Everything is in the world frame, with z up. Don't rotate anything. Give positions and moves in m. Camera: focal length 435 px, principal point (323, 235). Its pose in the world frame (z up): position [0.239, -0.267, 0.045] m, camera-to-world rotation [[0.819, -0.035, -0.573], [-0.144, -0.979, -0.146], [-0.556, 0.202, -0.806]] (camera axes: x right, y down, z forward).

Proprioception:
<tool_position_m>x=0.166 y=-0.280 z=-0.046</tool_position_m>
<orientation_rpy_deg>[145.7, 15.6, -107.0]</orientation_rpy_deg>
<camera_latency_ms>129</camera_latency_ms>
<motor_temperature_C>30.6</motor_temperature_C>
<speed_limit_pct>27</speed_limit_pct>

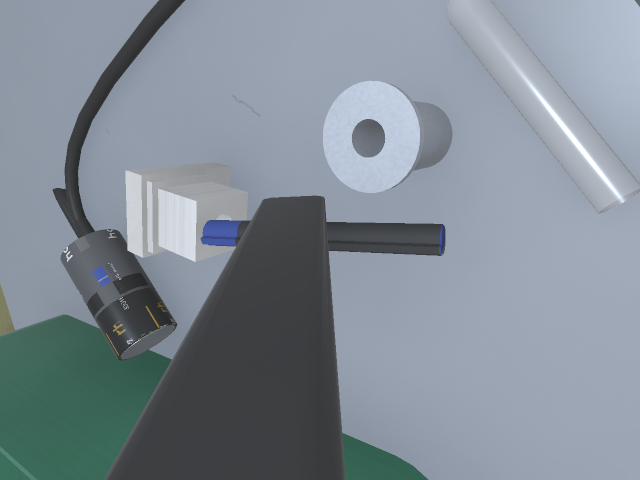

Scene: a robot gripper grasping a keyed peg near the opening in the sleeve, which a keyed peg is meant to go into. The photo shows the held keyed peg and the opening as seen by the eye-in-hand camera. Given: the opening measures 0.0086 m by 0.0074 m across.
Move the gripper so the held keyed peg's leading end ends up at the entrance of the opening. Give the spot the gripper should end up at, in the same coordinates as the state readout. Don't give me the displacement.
x=0.163 y=-0.279 z=-0.054
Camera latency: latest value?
129 ms
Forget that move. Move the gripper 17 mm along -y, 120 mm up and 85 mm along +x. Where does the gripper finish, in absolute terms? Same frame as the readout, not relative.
x=0.251 y=-0.297 z=0.074
